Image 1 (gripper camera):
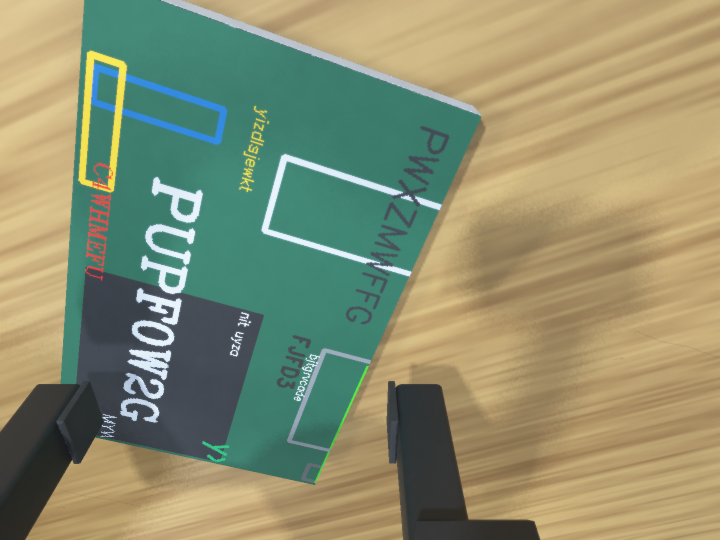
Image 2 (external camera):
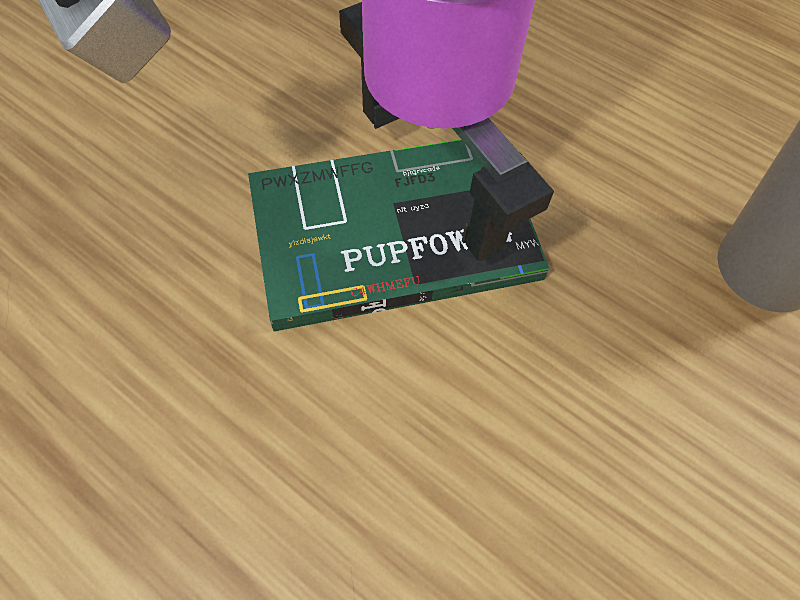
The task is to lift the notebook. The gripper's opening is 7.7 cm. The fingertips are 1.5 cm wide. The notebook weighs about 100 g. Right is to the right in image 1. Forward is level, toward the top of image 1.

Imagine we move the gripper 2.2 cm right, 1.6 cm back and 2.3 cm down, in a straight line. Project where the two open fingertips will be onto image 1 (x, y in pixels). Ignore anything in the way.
[210, 386] and [450, 386]

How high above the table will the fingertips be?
0.4 cm

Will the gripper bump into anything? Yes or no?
Yes
